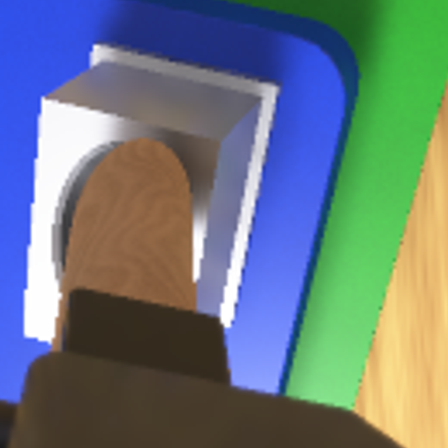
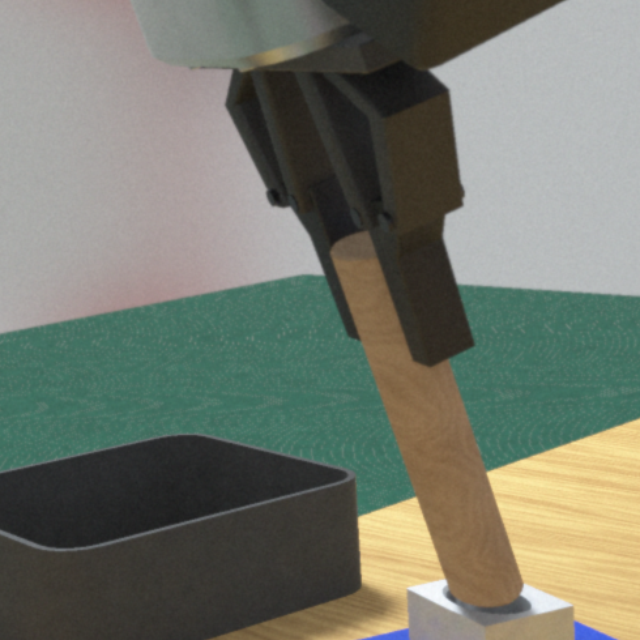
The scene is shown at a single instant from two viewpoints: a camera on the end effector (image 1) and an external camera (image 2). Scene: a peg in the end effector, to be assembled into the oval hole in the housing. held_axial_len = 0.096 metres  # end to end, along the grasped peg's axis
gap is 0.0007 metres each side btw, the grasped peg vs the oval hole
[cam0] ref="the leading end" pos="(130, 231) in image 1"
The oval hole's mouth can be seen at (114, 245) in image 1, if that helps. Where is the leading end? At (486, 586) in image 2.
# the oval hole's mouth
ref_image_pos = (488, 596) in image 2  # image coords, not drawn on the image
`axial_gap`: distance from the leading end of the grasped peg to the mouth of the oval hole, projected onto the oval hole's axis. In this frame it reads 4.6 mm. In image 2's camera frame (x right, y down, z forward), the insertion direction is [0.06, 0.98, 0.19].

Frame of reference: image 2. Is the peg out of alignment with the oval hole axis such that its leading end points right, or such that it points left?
right

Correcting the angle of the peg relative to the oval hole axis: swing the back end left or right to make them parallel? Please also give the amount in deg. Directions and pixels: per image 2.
right, 15 degrees

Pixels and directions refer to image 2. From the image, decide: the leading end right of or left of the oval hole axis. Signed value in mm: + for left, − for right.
0.4

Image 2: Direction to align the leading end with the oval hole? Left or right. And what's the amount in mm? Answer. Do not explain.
right, 0.4 mm

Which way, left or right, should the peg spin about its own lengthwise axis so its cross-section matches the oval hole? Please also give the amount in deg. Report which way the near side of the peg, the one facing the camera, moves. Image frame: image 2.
right, 5 degrees

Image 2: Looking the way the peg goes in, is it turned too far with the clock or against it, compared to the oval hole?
With it

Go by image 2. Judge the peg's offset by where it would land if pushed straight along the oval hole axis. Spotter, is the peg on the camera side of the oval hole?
Yes

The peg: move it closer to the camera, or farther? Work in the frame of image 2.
Farther

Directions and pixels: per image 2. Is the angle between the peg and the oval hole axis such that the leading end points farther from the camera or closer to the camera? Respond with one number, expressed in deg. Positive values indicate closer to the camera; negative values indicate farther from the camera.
-9

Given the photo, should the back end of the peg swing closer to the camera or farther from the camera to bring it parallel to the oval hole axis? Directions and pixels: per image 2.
farther
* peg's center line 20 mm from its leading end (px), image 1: (126, 294)
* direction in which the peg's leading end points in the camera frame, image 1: [0.02, -0.59, 0.81]
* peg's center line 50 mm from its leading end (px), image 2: (426, 413)
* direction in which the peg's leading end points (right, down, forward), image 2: [0.33, 0.89, 0.31]
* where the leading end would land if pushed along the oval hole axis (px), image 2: (486, 603)
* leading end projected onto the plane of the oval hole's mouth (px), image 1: (140, 221)

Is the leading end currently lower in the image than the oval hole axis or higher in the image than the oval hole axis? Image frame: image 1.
higher

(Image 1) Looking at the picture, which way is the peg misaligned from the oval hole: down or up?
Up
